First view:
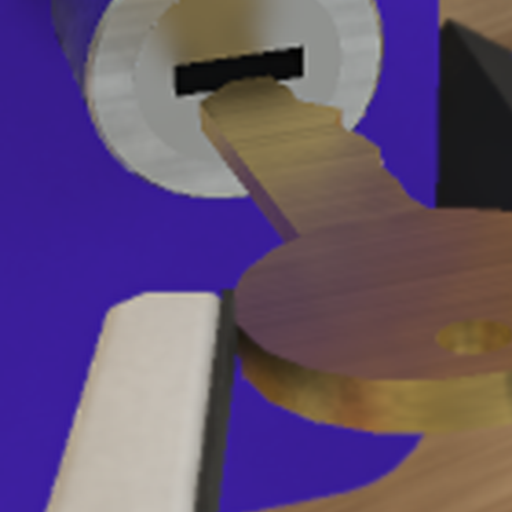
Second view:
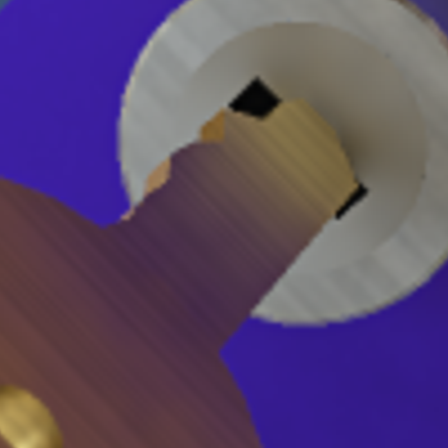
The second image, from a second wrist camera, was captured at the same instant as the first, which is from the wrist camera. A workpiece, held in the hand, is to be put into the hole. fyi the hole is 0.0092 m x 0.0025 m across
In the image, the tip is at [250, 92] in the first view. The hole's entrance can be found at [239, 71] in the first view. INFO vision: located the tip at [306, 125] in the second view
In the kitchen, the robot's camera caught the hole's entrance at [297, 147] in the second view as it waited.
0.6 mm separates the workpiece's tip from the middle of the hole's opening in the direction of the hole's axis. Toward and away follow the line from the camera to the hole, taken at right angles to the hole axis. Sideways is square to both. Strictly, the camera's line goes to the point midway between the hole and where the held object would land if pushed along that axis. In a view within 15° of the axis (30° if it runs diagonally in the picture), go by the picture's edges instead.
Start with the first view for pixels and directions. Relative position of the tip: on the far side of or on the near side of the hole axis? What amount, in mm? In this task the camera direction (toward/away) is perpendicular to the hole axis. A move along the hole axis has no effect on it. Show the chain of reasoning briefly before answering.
The first view: tip at [250, 92], hole at [239, 71]
The second view: tip at [306, 125], hole at [297, 147]
Let g be the gap along the axis, d the offset away from the first view's camera, and s the offset to the right in the first view
s ≈ 0.0 mm
In the first view it looks 1.6 mm out along the axis: 0.54 g + 0.84 d = 1.6
In the second view it looks -1.3 mm out along the axis: 0.23 g - 0.94 d + 0.23 s = -1.3
Solving: g = 0.6 mm, d = 1.5 mm
So: 1.5 mm to the far side

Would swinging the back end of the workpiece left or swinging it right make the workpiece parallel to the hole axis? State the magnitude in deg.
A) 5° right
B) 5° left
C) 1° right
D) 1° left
B

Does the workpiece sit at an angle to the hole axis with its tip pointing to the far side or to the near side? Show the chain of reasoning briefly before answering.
Tip at [250, 92]
30 mm back along its center line: [384, 252]
If it were straight, that would be at [383, 341]
The difference has a component of 71.1 px to the near side
At about 13.18 px/mm, that's 71.1 / 13.18 = 5.4 mm
Its back end leans asin(5.4 / 30) = 10° that way, so its tip points to the far side
So: Far side
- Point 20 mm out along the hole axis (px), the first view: [322, 226]
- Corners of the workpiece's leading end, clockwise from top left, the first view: [231, 81], [268, 75], [270, 103], [233, 109]
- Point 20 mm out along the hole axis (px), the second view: [240, 220]
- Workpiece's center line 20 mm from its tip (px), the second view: [194, 243]
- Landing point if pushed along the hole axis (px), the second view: [308, 123]
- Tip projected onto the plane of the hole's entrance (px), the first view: [248, 88]
